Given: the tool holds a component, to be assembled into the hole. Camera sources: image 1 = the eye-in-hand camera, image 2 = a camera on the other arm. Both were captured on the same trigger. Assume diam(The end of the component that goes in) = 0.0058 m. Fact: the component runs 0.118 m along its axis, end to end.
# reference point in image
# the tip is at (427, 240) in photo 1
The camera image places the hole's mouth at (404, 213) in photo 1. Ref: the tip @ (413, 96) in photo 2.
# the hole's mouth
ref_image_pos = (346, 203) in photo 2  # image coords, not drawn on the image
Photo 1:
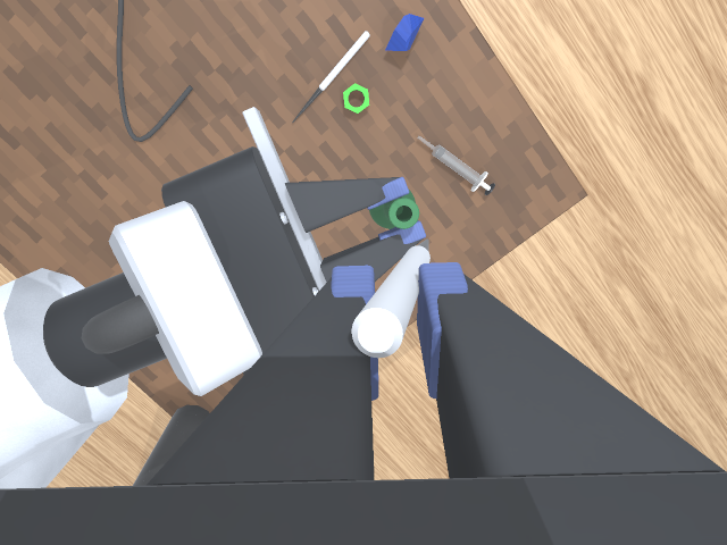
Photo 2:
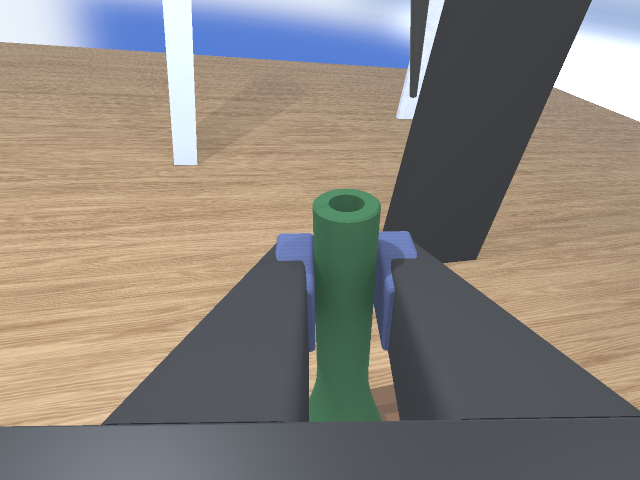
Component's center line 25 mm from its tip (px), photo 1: (422, 248)
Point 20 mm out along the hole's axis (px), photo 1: (408, 216)
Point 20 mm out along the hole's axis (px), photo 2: (349, 92)
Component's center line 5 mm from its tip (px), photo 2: (415, 66)
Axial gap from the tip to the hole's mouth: 0.018 m
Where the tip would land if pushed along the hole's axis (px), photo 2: (402, 193)
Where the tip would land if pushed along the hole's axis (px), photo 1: (421, 235)
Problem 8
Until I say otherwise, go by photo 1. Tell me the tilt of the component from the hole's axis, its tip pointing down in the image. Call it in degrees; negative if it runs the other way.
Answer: 0
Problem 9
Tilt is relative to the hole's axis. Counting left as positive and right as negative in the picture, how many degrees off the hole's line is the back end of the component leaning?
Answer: 11°
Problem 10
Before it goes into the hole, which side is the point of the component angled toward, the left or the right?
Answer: It's angled toward the right.
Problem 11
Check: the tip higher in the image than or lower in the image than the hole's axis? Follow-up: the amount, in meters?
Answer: 0.009 m lower
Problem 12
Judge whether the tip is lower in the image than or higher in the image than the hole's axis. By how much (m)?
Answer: 0.009 m lower
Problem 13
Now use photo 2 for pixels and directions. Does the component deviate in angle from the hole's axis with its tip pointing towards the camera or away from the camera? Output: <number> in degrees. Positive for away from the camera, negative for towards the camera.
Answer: 10
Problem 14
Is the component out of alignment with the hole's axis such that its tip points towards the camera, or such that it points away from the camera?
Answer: Away
